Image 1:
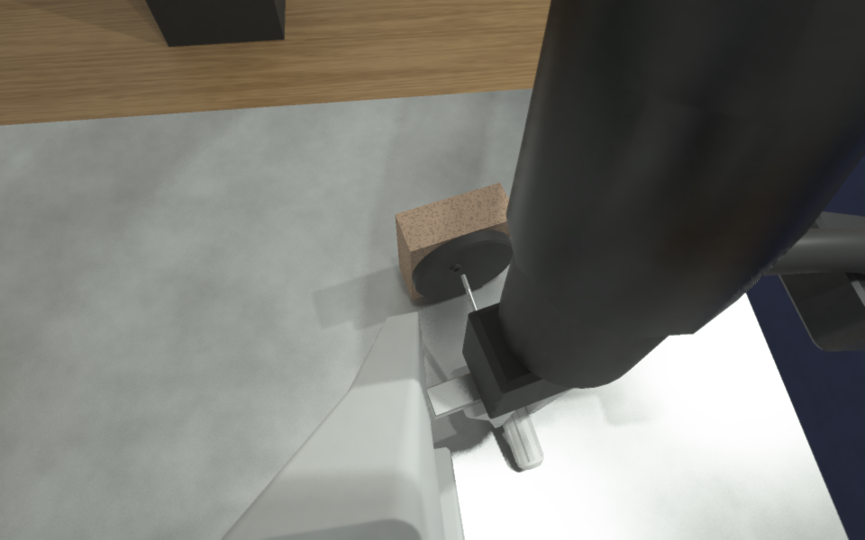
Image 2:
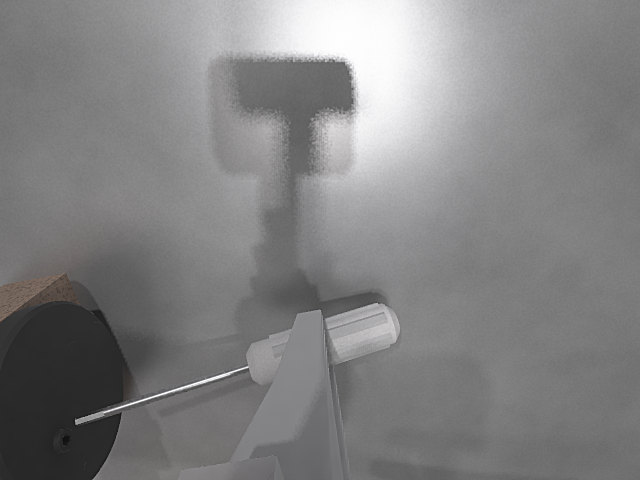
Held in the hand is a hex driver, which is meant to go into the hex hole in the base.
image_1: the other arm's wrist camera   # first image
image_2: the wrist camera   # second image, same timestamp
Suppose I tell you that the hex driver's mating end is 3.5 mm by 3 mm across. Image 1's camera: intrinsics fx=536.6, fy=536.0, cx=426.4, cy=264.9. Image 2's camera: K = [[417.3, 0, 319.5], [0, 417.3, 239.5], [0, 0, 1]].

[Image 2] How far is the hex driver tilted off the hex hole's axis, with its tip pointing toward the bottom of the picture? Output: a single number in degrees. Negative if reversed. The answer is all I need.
9

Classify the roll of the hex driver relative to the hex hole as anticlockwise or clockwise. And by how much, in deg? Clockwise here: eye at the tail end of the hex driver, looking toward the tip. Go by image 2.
Hard to tell from this view: somewhere between 22° clockwise and 12° anticlockwise. I'd look again from closer, or from another side.

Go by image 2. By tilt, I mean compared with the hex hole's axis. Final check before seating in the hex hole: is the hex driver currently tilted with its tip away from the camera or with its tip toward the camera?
It is tilted with its tip 11° toward the camera.

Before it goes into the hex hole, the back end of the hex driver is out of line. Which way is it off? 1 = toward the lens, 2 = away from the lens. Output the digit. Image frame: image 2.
2
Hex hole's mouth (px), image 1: (456, 270)
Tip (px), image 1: (462, 274)
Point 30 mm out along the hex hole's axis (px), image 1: (474, 311)
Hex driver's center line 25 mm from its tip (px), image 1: (475, 311)
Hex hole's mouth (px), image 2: (66, 440)
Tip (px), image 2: (76, 421)
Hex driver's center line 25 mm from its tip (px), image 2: (147, 399)
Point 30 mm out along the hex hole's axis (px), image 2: (148, 426)
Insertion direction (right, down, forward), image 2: [-0.98, 0.19, 0.07]
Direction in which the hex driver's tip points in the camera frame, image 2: [-0.95, 0.26, -0.16]
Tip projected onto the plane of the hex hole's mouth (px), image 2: (70, 422)
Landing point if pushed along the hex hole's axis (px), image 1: (461, 271)

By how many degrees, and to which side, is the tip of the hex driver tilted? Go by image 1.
4° to the right

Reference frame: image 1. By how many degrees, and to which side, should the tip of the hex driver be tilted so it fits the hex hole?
4° to the left

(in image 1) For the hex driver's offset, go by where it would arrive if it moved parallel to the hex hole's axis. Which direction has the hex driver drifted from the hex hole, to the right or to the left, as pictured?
It has drifted to the right.

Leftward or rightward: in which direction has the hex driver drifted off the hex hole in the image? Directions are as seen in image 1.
Rightward
